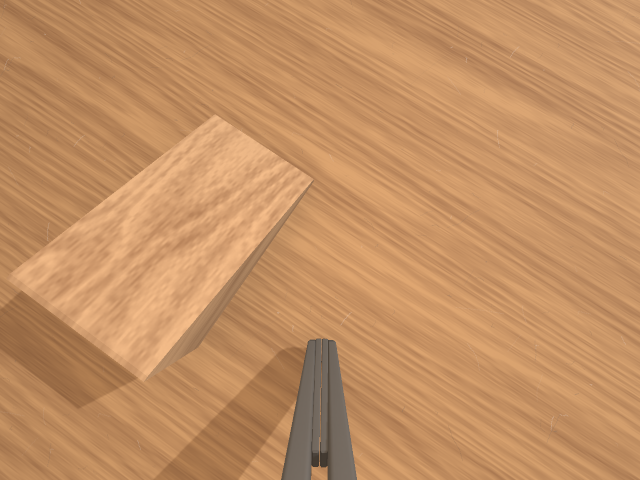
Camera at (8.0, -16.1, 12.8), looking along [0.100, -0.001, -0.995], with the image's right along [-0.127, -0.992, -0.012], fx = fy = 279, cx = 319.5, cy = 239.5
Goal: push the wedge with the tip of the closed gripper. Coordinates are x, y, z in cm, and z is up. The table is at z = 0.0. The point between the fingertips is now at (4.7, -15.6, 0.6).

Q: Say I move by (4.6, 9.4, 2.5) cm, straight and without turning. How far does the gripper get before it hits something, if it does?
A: About 4.2 cm

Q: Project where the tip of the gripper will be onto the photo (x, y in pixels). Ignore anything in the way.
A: (38, 266)

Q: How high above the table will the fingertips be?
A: 3.1 cm
